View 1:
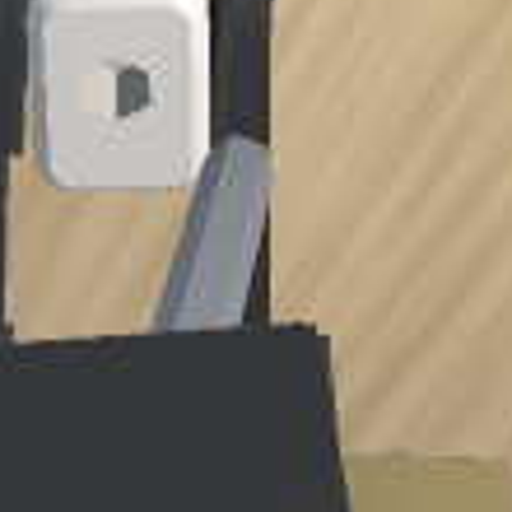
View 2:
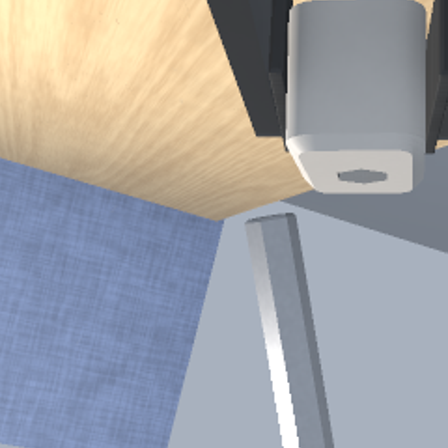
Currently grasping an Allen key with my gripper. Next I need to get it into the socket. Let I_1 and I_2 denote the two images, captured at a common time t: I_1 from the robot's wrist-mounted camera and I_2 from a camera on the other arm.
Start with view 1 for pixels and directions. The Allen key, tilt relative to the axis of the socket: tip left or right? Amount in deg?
Right, 8°
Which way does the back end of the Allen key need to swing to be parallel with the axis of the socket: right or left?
Right
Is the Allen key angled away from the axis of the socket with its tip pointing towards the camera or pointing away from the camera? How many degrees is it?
Away, 16°
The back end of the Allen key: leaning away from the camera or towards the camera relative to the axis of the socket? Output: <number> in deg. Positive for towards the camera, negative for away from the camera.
16
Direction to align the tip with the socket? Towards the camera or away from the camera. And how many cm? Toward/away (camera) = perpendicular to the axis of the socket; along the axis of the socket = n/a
Towards, 0.4 cm
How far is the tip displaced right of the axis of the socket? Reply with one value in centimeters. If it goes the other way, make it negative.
1.0
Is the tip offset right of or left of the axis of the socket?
Right
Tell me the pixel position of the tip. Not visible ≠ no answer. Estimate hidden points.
(240, 165)
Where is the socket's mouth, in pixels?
(115, 89)
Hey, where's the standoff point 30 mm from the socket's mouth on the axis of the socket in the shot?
(113, 335)
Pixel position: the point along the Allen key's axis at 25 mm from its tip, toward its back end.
(203, 299)
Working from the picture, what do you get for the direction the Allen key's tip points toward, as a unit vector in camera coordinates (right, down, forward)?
[0.16, -0.32, 0.93]
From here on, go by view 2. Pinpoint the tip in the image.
(269, 216)
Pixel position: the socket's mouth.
(362, 176)
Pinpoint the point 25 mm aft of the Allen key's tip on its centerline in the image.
(305, 425)
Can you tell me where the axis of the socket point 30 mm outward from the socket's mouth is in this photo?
(359, 434)
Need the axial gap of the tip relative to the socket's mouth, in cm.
0.6 cm
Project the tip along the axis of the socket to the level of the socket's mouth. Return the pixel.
(271, 168)
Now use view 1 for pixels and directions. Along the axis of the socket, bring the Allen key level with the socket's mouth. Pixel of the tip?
(237, 124)
